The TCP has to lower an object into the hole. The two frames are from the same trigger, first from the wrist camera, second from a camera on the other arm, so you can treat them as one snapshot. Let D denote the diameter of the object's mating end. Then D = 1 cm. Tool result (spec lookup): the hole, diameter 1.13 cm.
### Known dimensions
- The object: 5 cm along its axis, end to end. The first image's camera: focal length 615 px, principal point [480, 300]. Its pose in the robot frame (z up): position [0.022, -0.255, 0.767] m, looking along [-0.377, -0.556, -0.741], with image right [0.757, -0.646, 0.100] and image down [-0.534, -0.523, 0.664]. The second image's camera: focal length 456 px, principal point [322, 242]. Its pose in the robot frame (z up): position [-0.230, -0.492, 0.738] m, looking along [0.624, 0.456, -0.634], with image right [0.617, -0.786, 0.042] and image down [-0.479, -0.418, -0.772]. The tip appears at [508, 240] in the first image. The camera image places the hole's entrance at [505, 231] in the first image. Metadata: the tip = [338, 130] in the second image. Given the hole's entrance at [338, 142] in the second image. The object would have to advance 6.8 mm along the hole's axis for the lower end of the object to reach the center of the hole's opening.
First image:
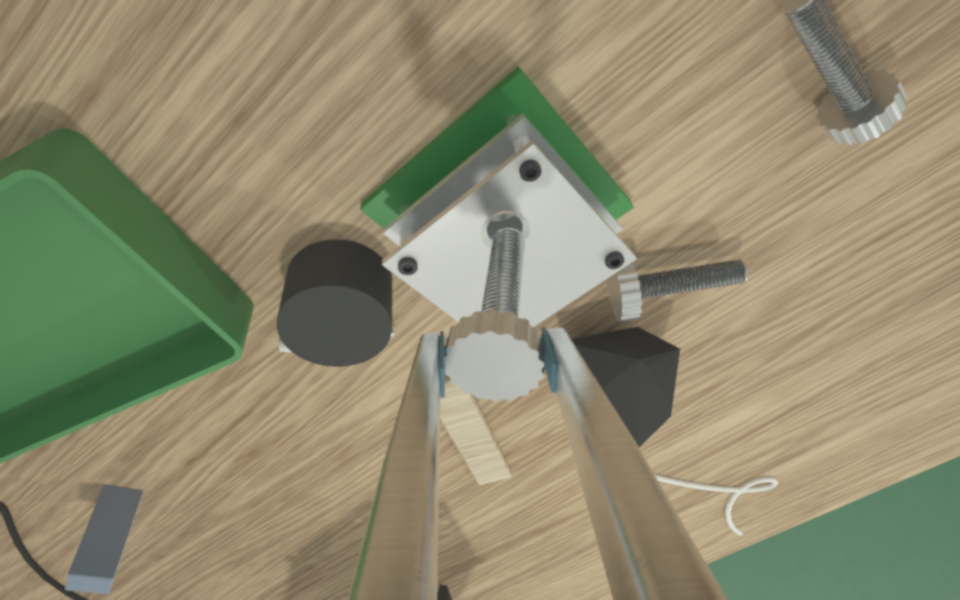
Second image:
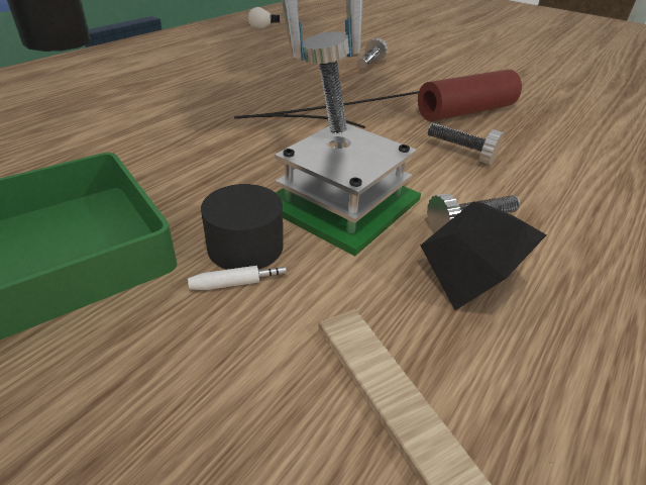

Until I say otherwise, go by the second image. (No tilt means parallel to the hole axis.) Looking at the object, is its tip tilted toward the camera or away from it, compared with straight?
away
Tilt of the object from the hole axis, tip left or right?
Right
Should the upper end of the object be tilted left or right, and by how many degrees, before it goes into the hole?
Right, 12 degrees
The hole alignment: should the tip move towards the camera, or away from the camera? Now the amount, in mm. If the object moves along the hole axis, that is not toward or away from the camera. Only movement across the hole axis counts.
Towards, 1 mm
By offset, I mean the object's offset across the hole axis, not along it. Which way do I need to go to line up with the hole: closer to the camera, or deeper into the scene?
Closer to the camera.
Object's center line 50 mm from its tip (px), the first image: [493, 366]
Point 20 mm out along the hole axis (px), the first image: [514, 273]
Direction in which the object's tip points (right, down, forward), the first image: [0.11, -0.66, 0.74]
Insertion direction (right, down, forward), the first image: [-0.10, -0.66, 0.74]
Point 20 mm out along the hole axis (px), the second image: [340, 109]
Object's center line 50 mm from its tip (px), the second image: [324, 41]
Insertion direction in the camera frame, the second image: [-0.04, 0.77, 0.63]
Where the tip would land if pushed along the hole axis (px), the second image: [337, 141]
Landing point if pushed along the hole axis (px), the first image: [505, 227]
